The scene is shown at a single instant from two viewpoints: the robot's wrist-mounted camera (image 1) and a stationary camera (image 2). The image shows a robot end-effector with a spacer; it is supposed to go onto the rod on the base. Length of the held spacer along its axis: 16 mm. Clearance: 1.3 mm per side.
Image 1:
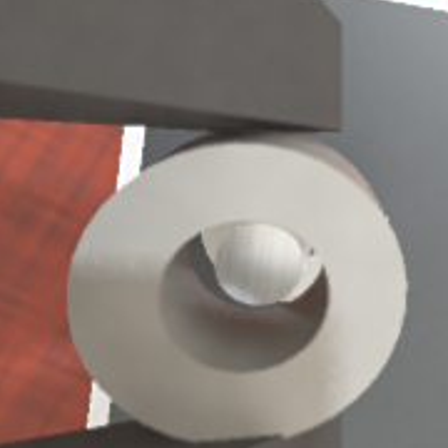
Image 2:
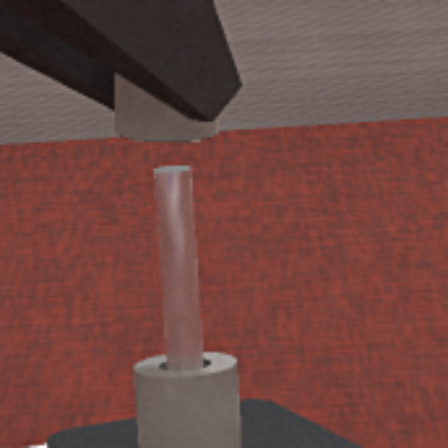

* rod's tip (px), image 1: (259, 264)
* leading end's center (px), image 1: (258, 248)
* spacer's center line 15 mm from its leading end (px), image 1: (247, 292)
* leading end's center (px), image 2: (166, 132)
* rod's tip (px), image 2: (172, 169)
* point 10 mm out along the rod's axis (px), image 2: (169, 113)
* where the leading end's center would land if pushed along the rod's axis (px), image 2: (169, 167)
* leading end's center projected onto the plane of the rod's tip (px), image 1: (266, 239)

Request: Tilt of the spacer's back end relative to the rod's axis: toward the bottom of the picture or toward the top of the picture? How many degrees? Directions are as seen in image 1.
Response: down, 3°

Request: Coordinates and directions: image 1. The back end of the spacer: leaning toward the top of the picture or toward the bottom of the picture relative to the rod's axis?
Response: down

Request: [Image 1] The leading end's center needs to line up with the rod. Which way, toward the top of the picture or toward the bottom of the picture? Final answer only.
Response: down

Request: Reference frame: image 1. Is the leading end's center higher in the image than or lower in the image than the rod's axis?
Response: higher
